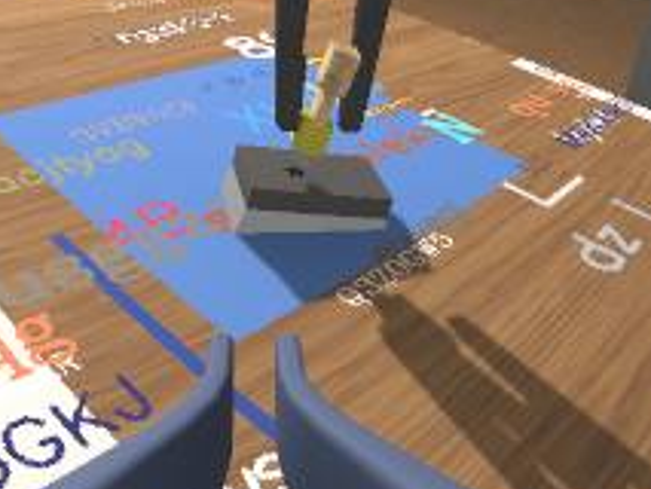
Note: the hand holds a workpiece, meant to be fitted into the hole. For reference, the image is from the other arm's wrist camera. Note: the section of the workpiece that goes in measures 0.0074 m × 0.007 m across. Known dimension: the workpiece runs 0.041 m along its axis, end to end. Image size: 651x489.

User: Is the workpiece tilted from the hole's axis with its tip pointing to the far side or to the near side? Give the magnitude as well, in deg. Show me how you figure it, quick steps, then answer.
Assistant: If it were straight, the workpiece would be seen about 64° from end-on
It's seen about 66° from end-on
Its rear end leans 66 - 64 = 2° to the far side, so its tip points to the near side
Answer: Near side, 2°
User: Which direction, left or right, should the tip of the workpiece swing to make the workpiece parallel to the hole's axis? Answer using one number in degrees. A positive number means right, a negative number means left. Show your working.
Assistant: Tip at x=299, y=161
30 mm back along its center line: x=332, y=80
If it were straight, that would be at x=321, y=78
The difference has a component of 11.3 px right
At about 3.18 px/mm, that's 11.3 / 3.18 = 3.6 mm
Its rear end leans asin(3.6 / 30) = 7° that way, so its tip points left
Answer: 7
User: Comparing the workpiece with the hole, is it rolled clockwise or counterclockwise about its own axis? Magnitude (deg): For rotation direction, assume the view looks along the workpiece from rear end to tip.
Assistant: Hard to tell from this view: probably between 50° clockwise and 14° counterclockwise. A closer look or another angle would help.
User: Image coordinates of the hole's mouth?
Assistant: x=295, y=171
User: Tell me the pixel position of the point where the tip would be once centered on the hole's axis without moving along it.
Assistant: x=298, y=161
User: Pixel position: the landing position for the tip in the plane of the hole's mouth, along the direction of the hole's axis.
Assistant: x=296, y=172
